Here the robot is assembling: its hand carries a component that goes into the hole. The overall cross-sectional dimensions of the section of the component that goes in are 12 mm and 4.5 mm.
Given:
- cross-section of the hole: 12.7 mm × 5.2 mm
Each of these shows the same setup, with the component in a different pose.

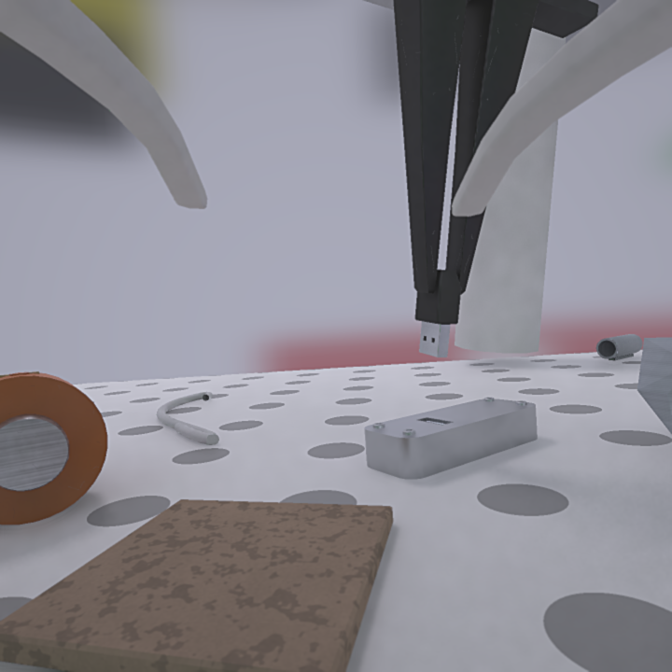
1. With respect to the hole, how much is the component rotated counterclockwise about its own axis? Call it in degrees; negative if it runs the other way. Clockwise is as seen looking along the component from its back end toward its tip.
-11.8
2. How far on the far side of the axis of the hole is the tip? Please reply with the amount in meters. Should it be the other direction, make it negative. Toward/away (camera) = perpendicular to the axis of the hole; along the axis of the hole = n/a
0.005
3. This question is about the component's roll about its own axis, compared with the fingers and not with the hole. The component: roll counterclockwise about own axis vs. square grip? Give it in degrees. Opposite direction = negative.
0.0
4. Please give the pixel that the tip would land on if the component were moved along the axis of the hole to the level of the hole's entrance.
(436, 417)

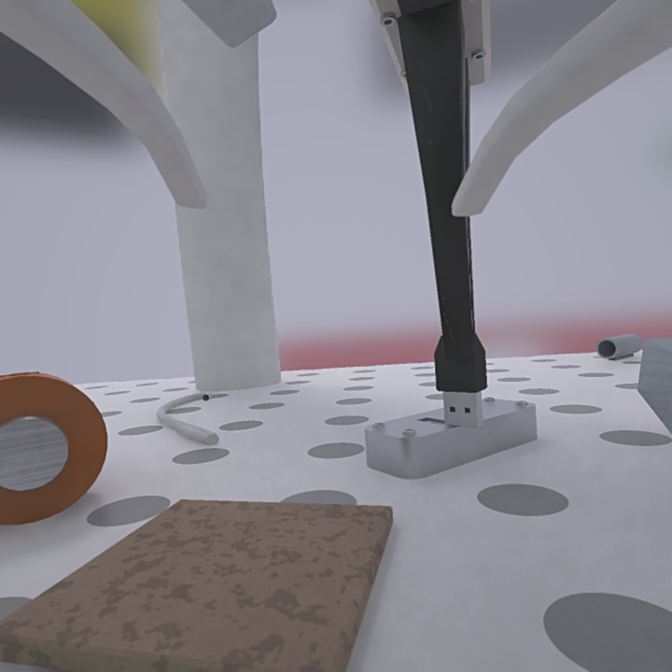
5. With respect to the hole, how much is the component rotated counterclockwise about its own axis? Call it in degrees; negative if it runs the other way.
16.0
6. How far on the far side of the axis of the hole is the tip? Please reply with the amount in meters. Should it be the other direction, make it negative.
-0.008
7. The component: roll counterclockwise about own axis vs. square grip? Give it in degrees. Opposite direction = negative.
-20.9
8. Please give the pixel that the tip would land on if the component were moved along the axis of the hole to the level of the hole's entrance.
(463, 425)

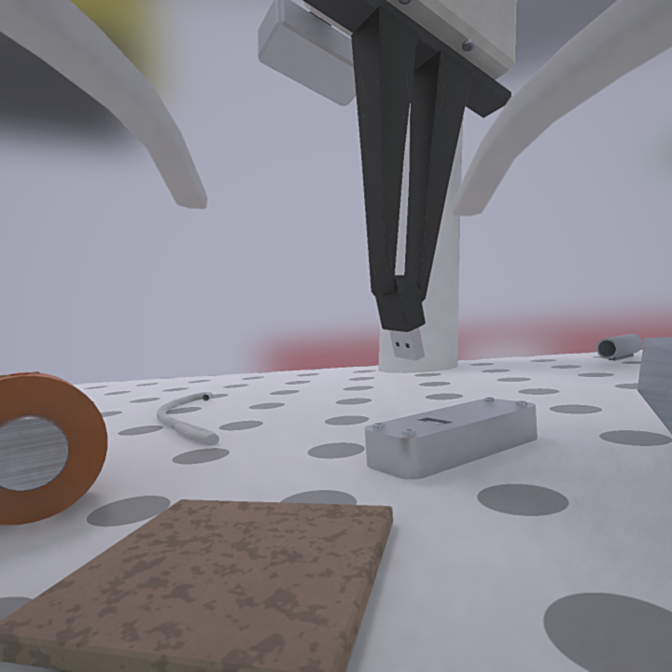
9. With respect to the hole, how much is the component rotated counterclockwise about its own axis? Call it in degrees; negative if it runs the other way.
-0.6
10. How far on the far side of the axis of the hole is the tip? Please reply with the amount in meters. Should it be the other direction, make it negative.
0.008
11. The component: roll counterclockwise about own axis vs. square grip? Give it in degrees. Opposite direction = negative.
2.6
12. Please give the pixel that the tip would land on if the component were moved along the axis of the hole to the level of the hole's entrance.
(413, 417)

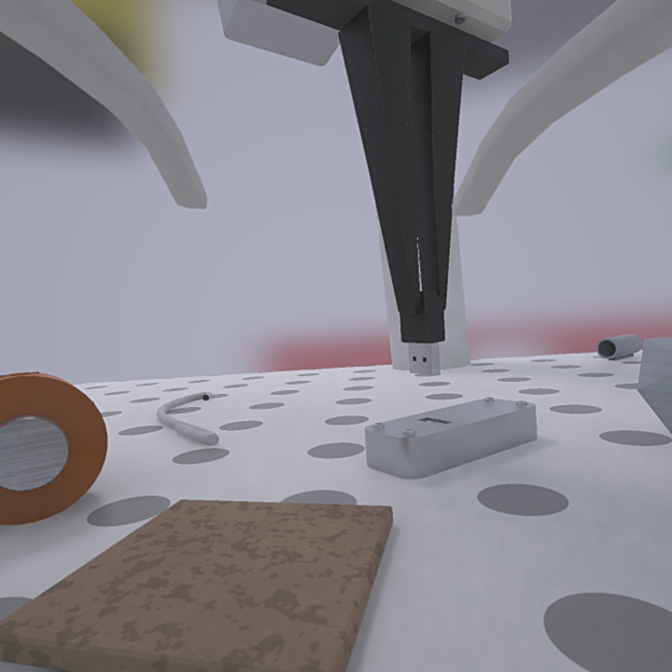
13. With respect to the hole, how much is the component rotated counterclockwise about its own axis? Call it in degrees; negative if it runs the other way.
0.0
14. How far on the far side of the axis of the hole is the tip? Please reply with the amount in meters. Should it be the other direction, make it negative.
0.009
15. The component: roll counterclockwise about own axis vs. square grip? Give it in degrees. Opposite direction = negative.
0.0
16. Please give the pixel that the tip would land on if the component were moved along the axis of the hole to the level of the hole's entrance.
(427, 416)

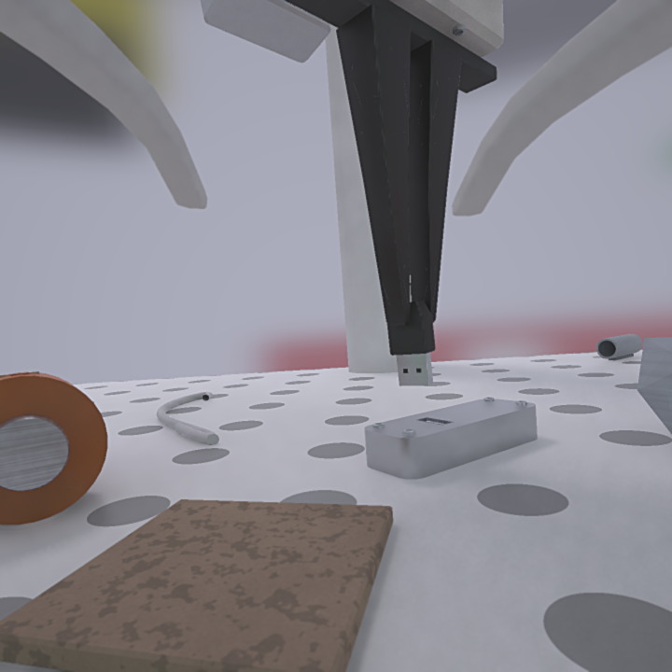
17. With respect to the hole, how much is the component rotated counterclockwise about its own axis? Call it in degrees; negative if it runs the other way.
22.3
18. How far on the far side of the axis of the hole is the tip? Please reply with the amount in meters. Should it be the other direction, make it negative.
0.006
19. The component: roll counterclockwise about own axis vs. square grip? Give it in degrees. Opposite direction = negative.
15.0
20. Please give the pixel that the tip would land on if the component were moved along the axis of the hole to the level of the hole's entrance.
(418, 418)

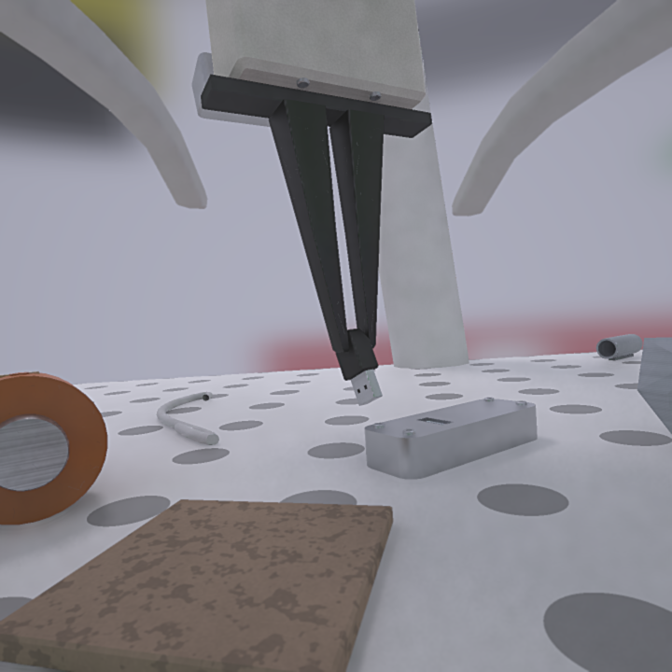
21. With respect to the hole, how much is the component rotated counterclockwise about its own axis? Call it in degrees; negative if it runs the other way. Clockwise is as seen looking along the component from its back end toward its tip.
-0.1
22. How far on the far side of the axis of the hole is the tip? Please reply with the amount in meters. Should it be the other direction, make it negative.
0.024
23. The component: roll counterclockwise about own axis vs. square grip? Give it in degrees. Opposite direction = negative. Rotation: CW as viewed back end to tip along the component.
4.9
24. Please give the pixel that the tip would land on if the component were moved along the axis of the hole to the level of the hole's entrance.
(371, 411)

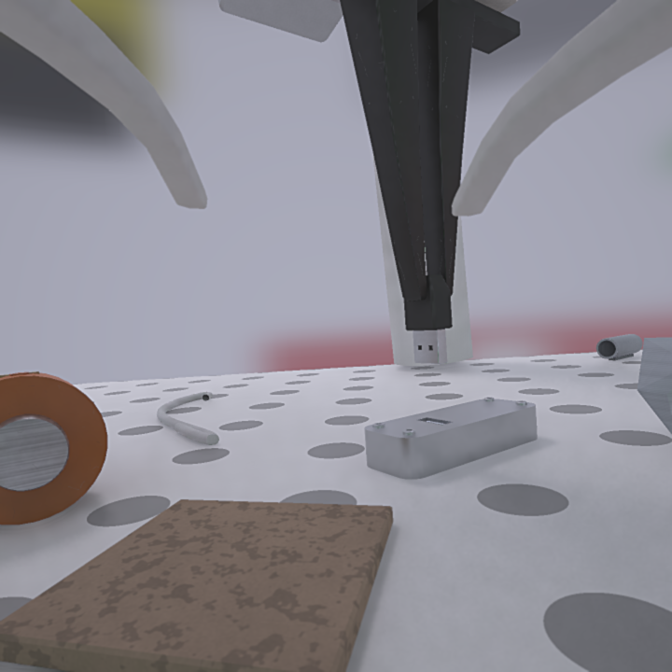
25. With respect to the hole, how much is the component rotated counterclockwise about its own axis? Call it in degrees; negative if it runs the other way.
0.0
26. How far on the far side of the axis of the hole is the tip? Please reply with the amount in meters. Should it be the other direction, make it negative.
0.000
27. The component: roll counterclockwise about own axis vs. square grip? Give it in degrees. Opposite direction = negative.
0.0
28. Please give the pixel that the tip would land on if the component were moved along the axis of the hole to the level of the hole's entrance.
(434, 421)

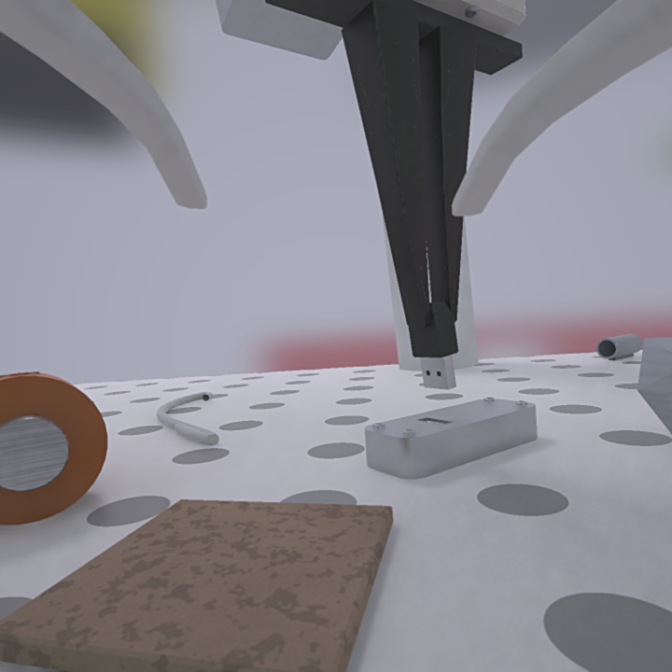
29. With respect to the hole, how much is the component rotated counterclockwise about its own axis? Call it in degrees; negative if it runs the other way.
-0.6
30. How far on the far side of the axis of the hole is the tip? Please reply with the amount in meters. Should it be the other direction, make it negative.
0.003
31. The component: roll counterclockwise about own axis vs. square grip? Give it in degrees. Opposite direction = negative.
0.0
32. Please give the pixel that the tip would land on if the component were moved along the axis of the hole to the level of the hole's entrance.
(442, 419)
